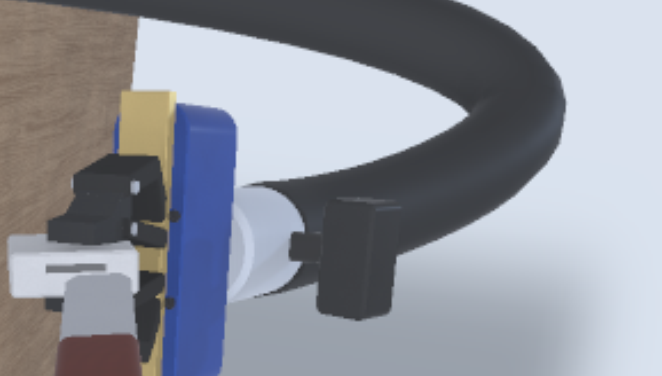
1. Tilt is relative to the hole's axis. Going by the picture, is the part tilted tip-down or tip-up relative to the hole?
tip-up
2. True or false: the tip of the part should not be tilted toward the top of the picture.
True
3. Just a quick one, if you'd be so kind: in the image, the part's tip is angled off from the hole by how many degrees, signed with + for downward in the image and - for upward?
-5.2°
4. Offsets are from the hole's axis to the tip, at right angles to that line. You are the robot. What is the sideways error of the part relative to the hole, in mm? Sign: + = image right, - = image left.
+4.3 mm
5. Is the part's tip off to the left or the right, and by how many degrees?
The right, 6.2°
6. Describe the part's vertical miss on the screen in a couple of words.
Too far up
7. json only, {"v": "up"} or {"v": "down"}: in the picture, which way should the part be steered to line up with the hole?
{"v": "down"}
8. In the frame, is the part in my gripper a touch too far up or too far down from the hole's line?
up
